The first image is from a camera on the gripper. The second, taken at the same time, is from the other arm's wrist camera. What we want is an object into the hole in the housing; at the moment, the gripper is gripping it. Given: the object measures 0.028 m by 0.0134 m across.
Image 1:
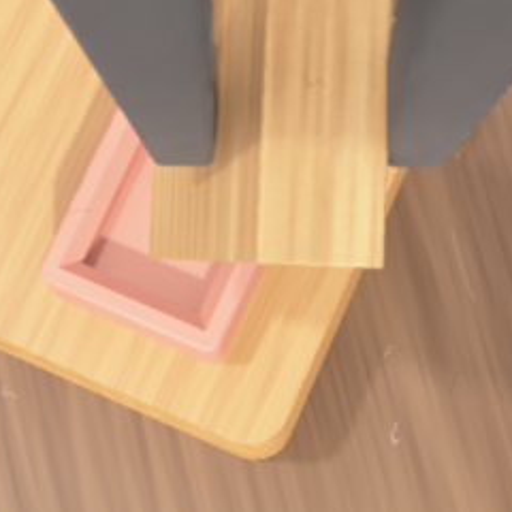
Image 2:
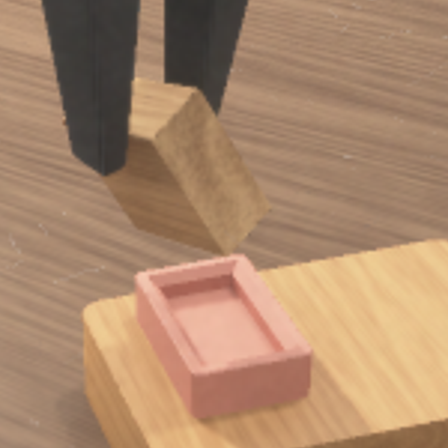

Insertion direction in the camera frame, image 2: [0.08, 0.80, 0.60]
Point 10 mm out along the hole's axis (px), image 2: (221, 269)
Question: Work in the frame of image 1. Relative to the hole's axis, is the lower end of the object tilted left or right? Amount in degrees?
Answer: Left, 21.5 degrees
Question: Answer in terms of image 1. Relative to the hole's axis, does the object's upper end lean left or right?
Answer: Right
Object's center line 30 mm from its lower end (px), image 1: (323, 120)
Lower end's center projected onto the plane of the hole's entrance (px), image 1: (220, 189)
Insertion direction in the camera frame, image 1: [0.03, 0.23, 0.97]
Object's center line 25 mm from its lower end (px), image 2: (142, 127)
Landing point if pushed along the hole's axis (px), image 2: (200, 314)
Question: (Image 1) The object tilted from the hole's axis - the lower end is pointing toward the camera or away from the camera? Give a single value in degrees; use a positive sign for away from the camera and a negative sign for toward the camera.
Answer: 19.8
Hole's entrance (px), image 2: (220, 310)
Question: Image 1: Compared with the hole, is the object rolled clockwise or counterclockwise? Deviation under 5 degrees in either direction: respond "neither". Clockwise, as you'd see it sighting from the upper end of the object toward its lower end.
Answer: Counterclockwise
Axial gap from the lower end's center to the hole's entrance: 22.4 mm
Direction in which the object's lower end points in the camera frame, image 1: [-0.41, -0.01, 0.91]
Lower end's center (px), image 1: (208, 138)
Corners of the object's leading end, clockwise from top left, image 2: (179, 183), (272, 208), (227, 258), (137, 230)
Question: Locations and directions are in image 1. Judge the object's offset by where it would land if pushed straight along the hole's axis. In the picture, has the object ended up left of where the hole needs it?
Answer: No
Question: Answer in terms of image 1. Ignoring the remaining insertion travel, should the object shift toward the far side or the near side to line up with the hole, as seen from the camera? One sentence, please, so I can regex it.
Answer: It should shift toward the far side.
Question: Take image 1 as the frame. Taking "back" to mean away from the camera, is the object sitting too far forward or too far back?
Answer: too far forward
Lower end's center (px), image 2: (202, 219)
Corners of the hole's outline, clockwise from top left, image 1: (180, 46), (297, 94), (197, 311), (78, 259)
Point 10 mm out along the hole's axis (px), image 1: (182, 154)
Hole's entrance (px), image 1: (189, 176)
